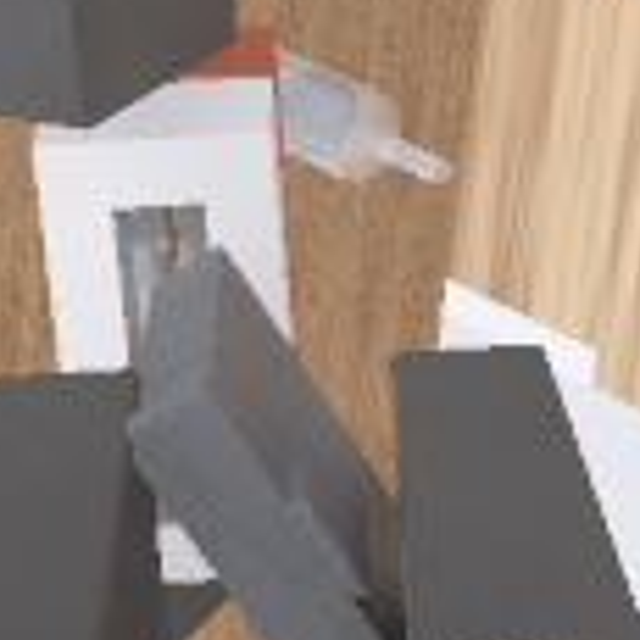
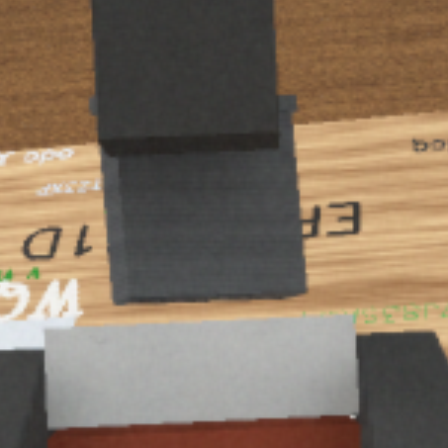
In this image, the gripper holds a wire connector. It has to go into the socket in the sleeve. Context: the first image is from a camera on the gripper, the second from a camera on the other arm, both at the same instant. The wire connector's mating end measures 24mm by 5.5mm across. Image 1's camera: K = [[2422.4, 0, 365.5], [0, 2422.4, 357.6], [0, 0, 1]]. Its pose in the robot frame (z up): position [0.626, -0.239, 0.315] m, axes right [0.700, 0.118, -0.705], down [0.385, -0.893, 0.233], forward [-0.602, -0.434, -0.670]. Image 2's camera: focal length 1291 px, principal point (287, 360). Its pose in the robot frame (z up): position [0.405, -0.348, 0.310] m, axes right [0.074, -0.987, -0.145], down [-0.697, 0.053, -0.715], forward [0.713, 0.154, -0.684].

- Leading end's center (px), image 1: (282, 401)
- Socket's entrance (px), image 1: (174, 369)
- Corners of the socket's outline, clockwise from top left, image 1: (111, 208), (204, 203), (233, 521), (147, 526)
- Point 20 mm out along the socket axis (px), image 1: (159, 512)
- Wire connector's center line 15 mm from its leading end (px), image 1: (279, 500)
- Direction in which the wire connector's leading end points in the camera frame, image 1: [-0.02, -0.40, 0.92]
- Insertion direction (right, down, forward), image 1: [-0.02, -0.44, 0.90]
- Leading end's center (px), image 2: (212, 299)
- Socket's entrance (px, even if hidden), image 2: (202, 326)
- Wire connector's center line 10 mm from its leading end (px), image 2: (205, 218)
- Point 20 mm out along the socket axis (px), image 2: (195, 156)
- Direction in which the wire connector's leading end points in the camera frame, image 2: [0.09, 0.99, -0.05]
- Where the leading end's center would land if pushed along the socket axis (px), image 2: (213, 330)
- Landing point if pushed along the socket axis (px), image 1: (282, 376)
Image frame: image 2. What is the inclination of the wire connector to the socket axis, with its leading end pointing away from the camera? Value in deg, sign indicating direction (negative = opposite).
0
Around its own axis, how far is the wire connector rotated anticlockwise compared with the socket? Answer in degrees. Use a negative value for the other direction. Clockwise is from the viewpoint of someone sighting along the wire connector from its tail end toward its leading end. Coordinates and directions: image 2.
28
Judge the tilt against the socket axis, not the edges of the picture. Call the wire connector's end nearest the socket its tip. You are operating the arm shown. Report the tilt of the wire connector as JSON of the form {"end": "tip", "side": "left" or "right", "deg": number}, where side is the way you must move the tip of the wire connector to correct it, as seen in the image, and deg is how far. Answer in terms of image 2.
{"end": "tip", "side": "left", "deg": 2}
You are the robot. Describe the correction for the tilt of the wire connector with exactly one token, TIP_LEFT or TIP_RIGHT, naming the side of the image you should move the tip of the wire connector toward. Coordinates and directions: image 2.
TIP_LEFT
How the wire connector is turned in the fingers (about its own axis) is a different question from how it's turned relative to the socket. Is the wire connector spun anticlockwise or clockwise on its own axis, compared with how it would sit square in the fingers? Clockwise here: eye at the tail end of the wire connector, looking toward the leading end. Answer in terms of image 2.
Anticlockwise
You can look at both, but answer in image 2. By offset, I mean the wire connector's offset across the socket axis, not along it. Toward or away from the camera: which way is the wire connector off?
Away from the camera
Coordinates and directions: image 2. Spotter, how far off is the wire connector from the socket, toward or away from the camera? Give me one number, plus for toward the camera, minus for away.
-7.4 mm
